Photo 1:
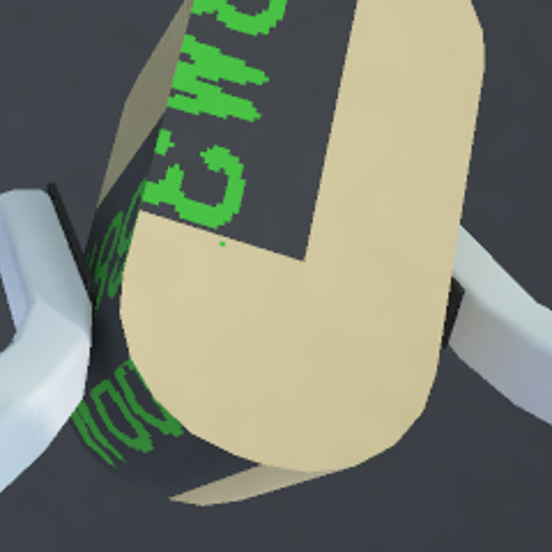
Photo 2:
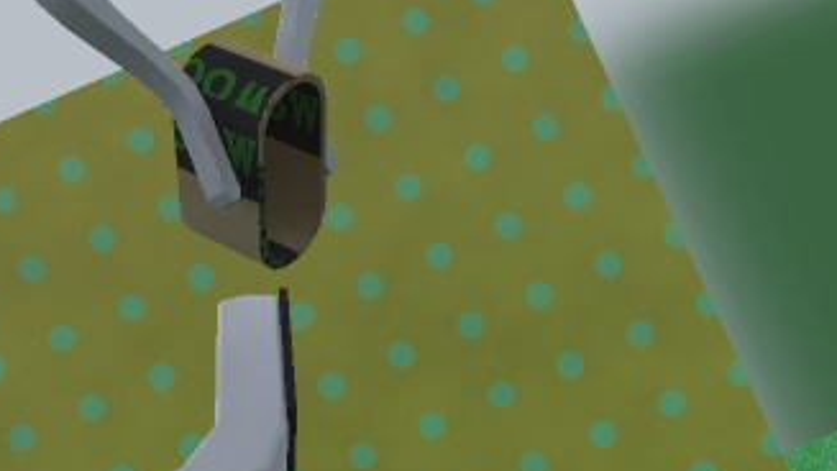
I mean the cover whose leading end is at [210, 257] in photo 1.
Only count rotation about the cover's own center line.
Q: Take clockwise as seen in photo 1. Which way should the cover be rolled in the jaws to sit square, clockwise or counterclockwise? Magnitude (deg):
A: 19.1° counterclockwise
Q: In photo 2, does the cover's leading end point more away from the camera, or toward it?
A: toward
